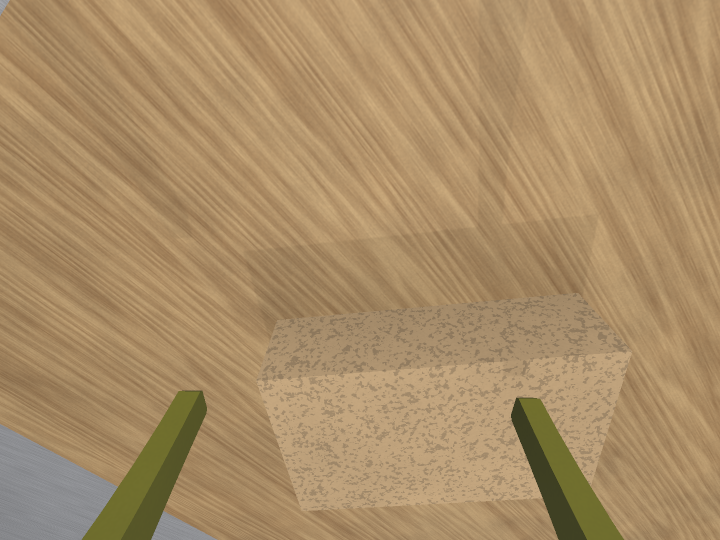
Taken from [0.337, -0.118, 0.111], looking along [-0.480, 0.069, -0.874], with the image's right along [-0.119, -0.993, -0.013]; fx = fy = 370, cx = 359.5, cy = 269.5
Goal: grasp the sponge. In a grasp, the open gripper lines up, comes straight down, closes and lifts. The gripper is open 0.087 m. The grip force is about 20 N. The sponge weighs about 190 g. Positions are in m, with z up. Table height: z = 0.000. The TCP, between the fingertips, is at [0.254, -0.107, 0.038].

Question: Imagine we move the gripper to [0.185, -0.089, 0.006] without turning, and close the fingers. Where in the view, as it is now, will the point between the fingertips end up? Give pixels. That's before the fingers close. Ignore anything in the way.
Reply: [339, 453]

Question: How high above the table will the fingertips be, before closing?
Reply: 0.006 m

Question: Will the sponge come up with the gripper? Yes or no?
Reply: No
